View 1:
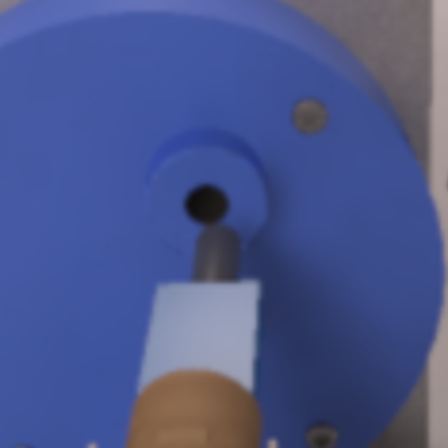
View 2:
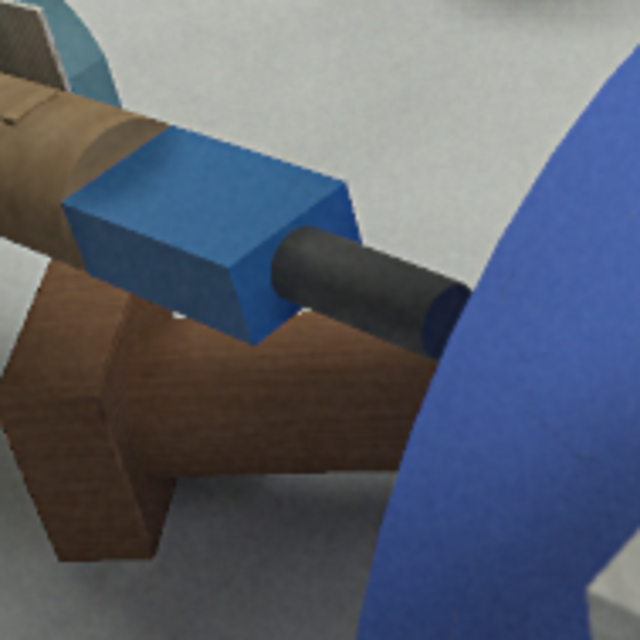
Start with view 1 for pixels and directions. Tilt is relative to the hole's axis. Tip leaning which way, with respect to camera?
Toward the camera.
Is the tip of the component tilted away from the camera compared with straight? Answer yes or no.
no
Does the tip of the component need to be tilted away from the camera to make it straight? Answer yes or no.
yes
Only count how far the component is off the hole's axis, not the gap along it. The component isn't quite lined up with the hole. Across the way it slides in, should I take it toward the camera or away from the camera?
toward
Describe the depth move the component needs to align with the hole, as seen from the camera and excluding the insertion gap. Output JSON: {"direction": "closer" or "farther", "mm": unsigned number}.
{"direction": "closer", "mm": 1.7}
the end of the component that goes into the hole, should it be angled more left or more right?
left
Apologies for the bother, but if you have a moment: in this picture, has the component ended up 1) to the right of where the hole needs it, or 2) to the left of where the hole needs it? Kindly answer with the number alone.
1
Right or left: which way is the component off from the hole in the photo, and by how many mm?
Right, 1.5 mm
